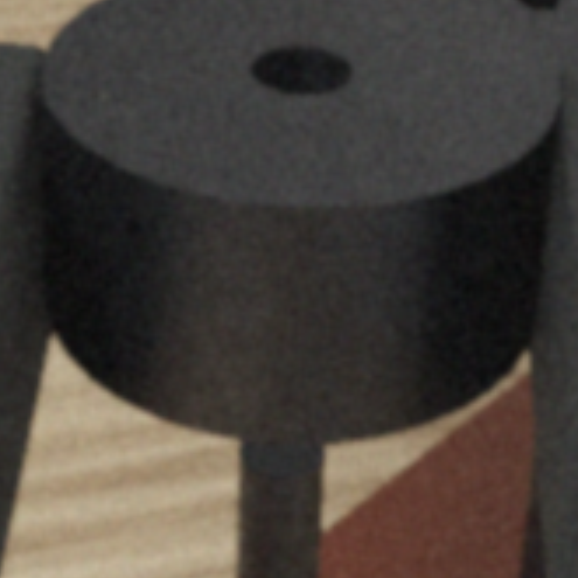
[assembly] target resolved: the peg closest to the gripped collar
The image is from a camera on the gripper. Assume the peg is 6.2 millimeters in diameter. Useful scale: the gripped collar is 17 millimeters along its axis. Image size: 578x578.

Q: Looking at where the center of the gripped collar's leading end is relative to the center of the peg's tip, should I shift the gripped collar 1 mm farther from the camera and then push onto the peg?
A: Yes. It's already straight, so go ahead.
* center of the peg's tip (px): [282, 450]
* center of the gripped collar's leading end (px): [291, 295]
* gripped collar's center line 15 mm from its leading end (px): [300, 101]
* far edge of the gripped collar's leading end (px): [296, 169]
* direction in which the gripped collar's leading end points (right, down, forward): [-0.05, 0.89, 0.46]
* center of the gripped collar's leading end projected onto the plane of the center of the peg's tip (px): [285, 463]
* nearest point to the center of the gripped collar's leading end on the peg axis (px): [288, 282]
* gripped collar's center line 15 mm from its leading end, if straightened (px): [299, 104]
